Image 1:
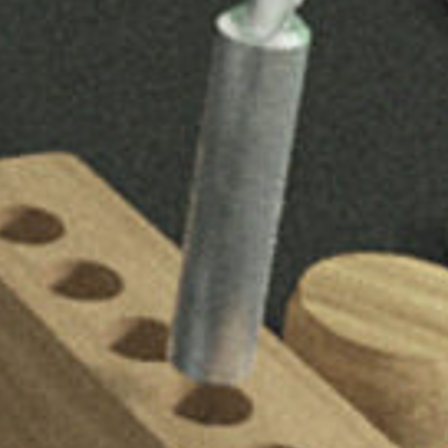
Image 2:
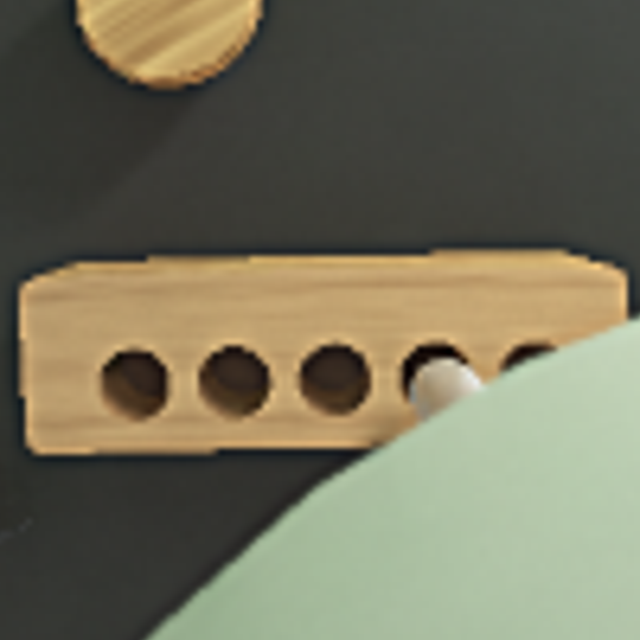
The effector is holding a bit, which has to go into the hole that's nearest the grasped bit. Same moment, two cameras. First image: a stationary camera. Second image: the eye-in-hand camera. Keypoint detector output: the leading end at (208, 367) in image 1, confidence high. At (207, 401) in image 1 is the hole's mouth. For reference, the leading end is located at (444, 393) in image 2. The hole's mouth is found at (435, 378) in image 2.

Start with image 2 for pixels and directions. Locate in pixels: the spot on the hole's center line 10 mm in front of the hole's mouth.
(440, 386)
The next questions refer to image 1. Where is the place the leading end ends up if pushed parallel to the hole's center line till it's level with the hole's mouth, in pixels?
(201, 407)
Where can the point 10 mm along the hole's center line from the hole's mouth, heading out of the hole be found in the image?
(217, 346)
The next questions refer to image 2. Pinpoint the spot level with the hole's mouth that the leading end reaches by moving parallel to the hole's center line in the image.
(441, 387)
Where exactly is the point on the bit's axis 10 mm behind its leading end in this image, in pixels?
(449, 401)
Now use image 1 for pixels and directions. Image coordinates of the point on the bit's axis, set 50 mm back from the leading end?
(256, 73)
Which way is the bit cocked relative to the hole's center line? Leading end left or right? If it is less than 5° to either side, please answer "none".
none
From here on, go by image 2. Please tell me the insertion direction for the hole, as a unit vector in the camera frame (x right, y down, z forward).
[0.00, -0.27, 0.96]
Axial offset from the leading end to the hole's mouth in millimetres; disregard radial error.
7.1 mm
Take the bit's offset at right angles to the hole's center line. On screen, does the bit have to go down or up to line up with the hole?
Up
